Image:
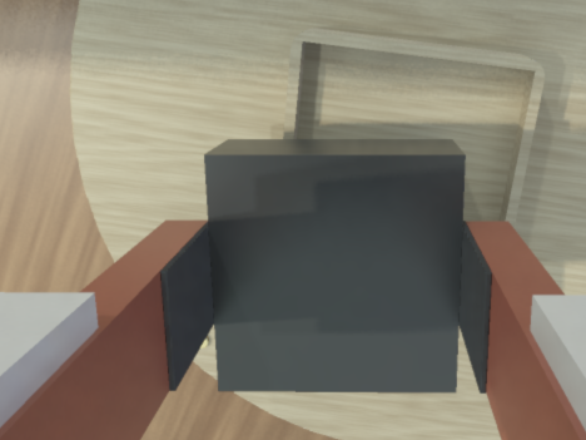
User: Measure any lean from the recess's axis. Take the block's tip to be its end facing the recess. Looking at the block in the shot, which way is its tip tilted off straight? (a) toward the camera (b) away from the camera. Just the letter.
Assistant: b
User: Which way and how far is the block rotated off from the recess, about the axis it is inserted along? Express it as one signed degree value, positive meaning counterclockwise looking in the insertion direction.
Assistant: +7.1°
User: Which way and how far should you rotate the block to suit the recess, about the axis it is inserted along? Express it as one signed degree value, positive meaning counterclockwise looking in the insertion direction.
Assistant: -7.1°
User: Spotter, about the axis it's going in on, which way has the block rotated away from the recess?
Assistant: Counterclockwise
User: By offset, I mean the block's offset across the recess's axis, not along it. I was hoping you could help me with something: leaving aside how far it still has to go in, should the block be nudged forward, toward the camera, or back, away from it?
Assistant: forward
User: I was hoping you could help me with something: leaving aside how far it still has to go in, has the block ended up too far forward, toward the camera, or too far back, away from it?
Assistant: back
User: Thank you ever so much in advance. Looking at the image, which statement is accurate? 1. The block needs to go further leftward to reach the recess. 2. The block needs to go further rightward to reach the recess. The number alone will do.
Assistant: 2
